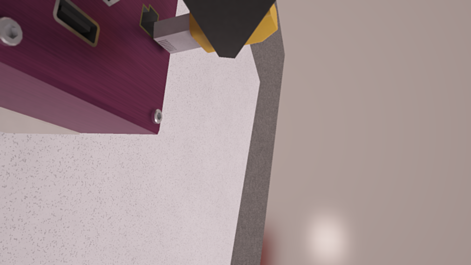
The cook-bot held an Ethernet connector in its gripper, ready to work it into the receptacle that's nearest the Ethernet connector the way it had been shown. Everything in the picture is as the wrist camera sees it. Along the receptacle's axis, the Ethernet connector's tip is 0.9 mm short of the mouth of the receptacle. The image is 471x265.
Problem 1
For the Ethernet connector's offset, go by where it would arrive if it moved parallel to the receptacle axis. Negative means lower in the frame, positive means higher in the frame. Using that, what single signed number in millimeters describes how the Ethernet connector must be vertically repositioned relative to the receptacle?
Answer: +4.9 mm
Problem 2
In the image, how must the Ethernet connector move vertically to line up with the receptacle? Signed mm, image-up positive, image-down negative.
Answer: +4.9 mm
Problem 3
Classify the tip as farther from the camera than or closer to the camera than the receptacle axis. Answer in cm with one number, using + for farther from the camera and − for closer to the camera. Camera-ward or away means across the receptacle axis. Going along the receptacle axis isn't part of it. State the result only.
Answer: +0.45
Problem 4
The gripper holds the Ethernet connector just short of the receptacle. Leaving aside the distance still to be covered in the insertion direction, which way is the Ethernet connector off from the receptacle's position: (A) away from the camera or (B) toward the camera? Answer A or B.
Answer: A
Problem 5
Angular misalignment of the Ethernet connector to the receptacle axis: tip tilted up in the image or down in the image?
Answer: down
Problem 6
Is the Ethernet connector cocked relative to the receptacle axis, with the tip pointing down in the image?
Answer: yes
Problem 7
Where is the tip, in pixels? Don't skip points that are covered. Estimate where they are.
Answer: (162, 38)
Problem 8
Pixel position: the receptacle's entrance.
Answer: (151, 25)
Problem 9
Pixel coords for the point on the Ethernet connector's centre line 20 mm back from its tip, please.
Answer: (212, 26)
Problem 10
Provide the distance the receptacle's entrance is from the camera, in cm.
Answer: 12.1 cm
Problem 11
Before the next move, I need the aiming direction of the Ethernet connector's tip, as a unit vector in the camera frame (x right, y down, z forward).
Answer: [-0.94, 0.11, 0.33]
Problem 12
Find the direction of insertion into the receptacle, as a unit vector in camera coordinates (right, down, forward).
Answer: [-0.96, -0.01, 0.29]
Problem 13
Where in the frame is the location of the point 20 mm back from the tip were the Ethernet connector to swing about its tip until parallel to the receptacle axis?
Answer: (213, 34)
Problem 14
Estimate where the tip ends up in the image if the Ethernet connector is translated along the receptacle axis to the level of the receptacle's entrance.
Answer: (160, 39)
